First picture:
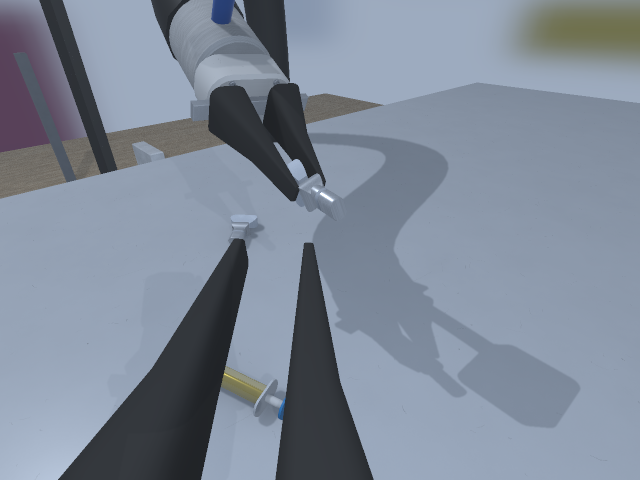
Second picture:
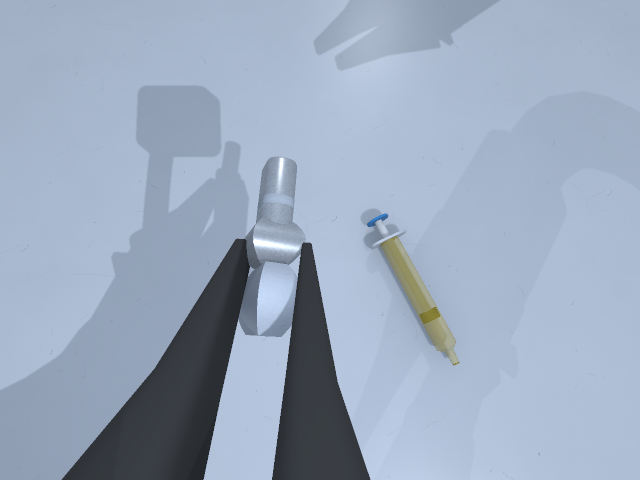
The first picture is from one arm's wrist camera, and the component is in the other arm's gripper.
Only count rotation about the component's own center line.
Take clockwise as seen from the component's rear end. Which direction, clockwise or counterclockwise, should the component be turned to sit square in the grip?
counterclockwise
